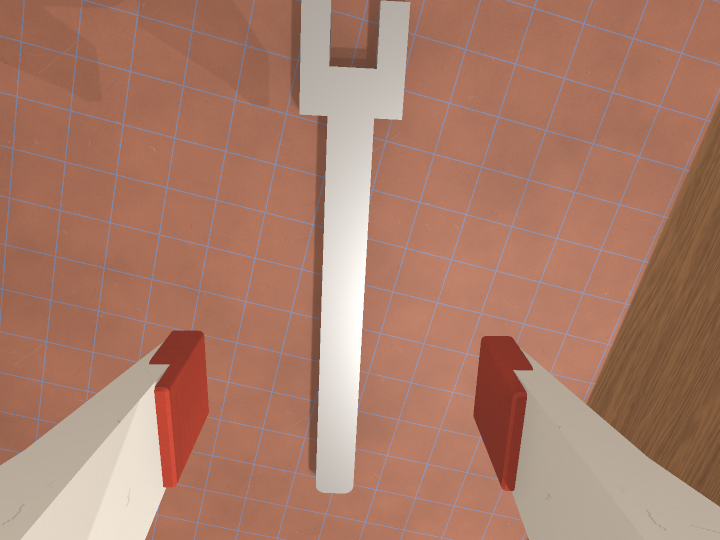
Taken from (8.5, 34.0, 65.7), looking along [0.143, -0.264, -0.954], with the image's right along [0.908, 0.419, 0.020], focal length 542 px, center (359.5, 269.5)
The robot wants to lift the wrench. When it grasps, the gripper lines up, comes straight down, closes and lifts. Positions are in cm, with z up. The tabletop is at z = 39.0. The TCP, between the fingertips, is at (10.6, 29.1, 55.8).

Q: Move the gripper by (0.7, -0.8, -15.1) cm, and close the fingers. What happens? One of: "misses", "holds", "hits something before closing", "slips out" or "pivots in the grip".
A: misses

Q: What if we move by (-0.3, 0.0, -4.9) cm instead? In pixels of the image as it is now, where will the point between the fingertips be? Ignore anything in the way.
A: (335, 289)

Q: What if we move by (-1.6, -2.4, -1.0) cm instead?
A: (237, 413)

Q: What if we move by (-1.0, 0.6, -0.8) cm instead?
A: (309, 318)

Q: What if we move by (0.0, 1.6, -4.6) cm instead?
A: (368, 248)

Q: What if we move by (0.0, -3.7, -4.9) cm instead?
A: (295, 395)

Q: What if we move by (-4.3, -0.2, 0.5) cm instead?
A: (128, 312)

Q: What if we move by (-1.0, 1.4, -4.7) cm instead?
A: (333, 238)

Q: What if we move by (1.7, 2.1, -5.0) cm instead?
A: (426, 252)
